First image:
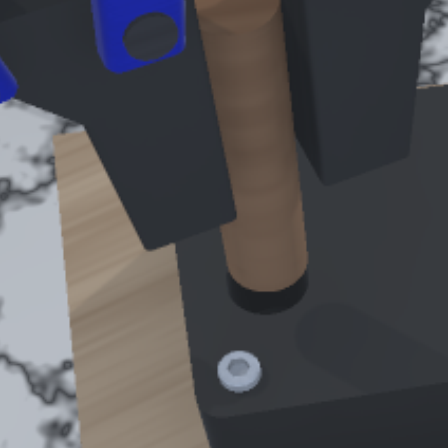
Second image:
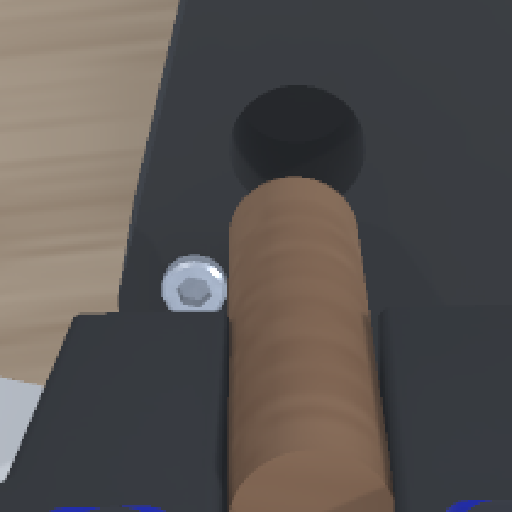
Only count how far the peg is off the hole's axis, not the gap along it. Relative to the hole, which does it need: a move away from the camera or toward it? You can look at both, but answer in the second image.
toward
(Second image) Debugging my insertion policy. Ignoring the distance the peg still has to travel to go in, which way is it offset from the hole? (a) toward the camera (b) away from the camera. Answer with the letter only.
b
